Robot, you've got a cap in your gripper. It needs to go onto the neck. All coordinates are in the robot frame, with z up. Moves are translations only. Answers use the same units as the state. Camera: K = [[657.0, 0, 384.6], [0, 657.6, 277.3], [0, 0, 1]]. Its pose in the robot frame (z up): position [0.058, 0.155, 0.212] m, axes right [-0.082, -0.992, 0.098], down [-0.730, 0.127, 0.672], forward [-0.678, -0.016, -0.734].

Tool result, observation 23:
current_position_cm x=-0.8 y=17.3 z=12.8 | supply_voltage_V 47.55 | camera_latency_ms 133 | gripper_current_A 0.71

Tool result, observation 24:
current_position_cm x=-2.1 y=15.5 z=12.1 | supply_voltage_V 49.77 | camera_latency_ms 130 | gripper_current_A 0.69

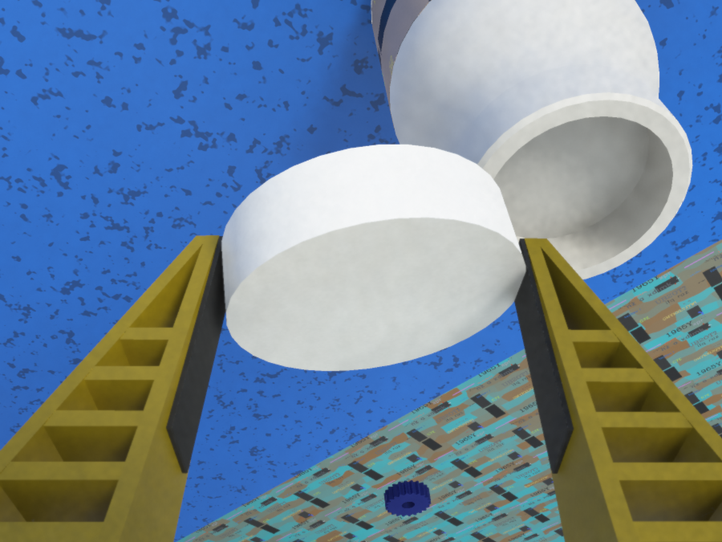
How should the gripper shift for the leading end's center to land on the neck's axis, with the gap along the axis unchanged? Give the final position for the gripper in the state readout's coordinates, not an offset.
x=-2.7 y=11.2 z=12.1
